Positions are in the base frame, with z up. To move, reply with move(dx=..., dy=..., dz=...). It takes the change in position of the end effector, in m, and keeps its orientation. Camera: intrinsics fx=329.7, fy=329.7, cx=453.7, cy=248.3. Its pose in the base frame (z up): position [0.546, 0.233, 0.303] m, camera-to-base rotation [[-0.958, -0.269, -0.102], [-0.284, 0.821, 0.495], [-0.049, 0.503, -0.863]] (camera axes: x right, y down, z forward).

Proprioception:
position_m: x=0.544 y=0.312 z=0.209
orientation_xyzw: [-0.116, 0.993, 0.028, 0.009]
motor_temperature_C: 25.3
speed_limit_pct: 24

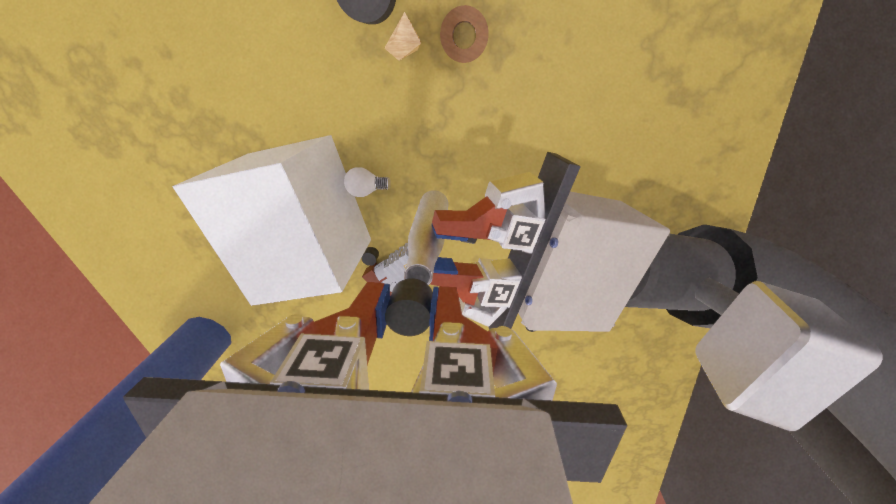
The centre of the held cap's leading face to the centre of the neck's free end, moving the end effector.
move(dx=0.000, dy=-0.002, dz=-0.010)
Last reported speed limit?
24%
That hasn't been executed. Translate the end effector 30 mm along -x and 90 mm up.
move(dx=-0.030, dy=0.000, dz=0.090)
